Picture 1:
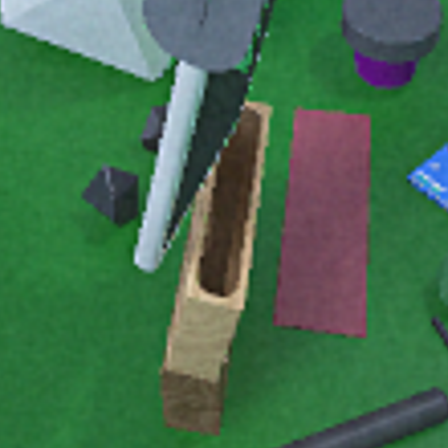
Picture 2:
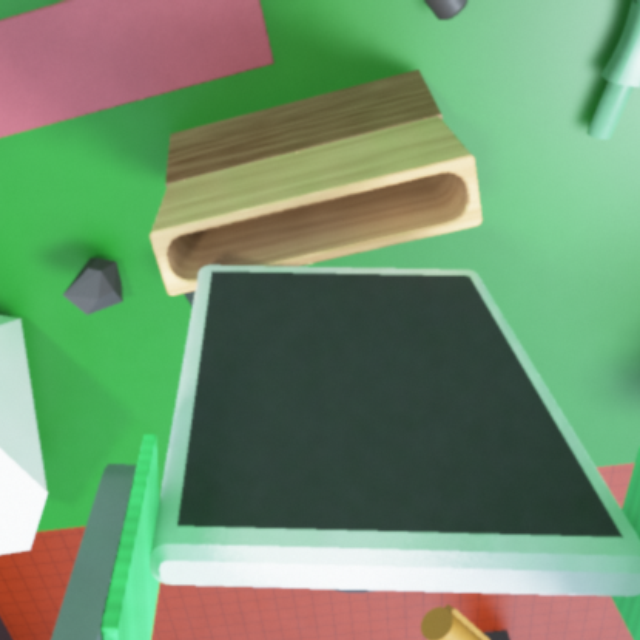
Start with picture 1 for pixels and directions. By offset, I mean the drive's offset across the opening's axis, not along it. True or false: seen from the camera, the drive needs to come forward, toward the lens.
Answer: False
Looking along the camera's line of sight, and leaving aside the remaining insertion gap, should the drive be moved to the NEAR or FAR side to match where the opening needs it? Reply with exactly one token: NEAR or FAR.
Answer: FAR
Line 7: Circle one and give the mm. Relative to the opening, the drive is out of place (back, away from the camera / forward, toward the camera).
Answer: Forward, toward the camera, 3.7 mm
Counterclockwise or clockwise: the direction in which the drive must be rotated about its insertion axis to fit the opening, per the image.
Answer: counterclockwise
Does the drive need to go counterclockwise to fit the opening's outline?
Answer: Yes
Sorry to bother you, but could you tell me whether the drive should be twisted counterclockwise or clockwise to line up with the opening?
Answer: Counterclockwise
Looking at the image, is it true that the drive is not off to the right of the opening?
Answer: Yes
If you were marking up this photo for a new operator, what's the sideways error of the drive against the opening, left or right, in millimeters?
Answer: Left, 11.8 mm
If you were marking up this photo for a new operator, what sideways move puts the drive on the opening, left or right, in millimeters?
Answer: Right, 11.8 mm
